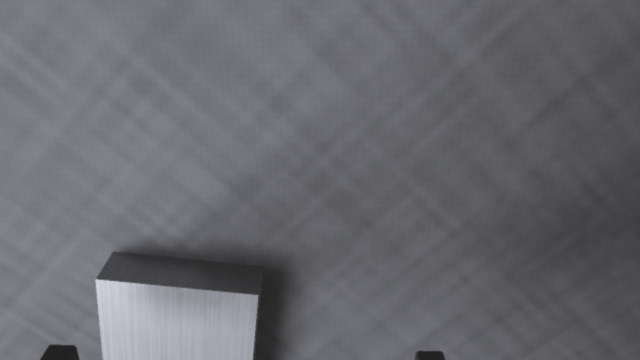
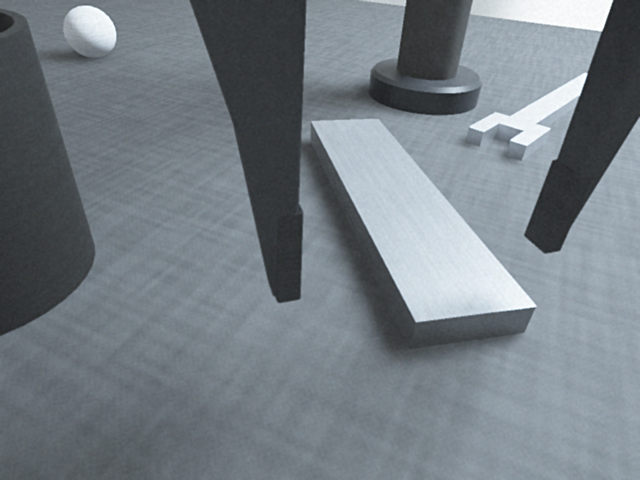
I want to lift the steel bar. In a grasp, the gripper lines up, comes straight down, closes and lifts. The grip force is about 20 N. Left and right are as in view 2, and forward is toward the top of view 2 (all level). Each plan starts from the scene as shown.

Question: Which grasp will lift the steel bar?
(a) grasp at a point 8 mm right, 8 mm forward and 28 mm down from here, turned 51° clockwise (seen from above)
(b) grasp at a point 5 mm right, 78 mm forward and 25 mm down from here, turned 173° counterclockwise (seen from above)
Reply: (b)

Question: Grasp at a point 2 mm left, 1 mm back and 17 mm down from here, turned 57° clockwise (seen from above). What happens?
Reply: The fingers miss it, and close on air.

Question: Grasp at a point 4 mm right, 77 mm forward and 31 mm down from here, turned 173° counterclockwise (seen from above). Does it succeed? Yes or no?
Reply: Yes

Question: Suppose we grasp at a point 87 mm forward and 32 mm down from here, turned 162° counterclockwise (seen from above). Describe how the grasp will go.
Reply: It's held firmly, and lifts cleanly.

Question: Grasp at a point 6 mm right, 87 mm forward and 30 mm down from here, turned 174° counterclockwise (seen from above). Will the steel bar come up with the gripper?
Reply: Yes.

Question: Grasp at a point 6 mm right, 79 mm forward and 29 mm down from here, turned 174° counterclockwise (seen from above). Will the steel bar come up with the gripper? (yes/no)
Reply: yes

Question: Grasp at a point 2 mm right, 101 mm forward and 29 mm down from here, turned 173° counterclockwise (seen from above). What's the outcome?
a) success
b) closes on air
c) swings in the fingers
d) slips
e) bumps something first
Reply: a
